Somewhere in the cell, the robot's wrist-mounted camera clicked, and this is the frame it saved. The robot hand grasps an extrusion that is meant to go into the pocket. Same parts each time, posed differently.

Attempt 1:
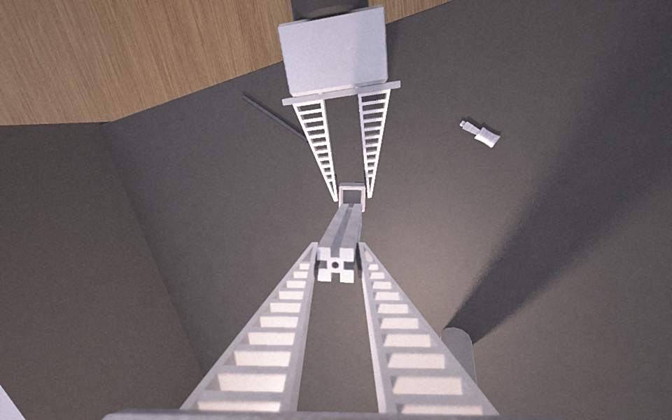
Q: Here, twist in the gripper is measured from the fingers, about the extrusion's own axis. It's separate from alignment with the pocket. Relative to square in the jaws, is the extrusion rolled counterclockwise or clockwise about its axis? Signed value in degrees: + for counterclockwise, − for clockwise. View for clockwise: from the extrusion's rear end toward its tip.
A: 1
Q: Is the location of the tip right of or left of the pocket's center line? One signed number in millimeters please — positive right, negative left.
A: 0.0
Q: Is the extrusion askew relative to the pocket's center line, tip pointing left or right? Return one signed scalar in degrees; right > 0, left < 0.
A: 4
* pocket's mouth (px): (352, 199)

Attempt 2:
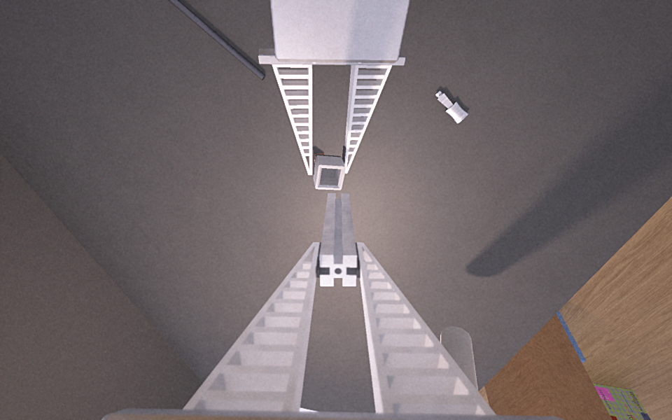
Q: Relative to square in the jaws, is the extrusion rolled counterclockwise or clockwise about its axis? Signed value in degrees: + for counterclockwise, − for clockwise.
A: 0
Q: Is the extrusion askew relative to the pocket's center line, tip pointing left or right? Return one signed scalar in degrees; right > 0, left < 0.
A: 6
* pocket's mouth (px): (330, 178)

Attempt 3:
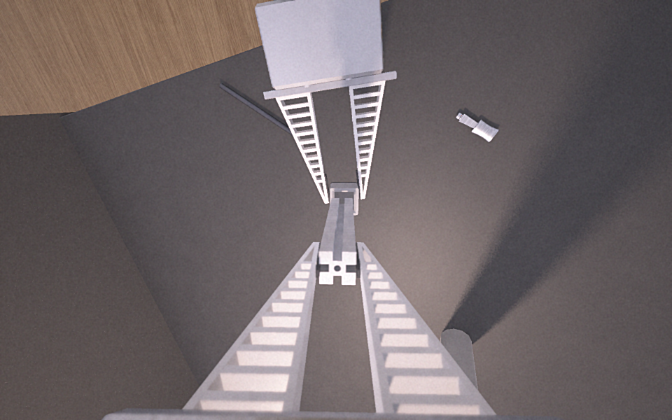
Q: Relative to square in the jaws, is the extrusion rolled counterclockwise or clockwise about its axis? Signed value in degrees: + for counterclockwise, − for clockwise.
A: 0
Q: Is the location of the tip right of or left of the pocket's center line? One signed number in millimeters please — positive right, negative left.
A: -2.5
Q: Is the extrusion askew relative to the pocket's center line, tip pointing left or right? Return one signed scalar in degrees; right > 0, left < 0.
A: 2
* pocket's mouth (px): (344, 201)

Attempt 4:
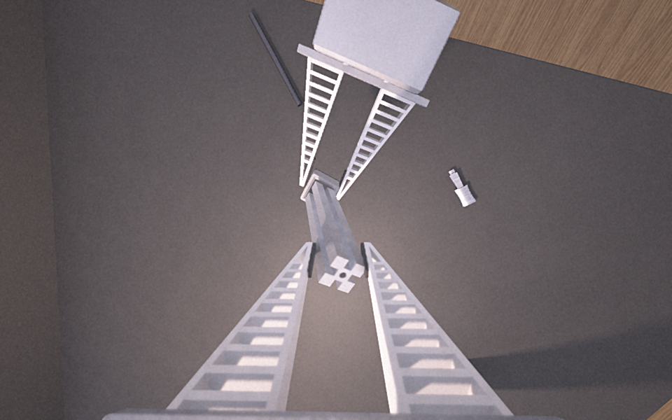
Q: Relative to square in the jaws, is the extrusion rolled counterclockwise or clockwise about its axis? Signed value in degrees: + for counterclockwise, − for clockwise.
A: -32
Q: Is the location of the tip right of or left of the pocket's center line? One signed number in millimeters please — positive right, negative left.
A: 0.2
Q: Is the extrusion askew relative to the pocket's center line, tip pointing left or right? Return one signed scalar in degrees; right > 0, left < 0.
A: -12
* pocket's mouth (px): (319, 193)

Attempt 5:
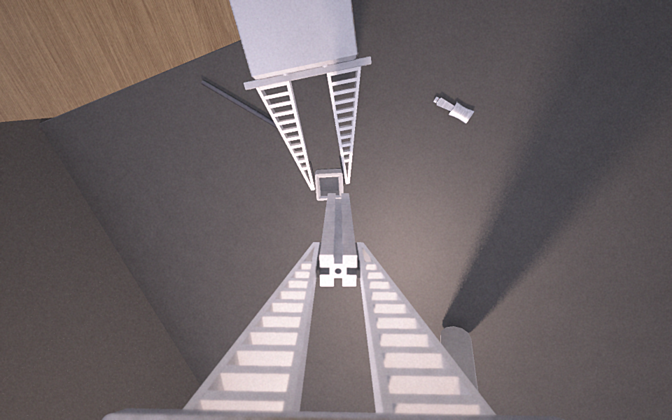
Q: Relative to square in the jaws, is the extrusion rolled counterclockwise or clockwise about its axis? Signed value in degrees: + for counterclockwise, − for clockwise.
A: 0
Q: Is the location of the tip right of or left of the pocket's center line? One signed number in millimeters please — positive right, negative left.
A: 7.4
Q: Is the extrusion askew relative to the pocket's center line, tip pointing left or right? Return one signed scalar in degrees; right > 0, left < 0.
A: 3
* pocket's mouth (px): (329, 187)
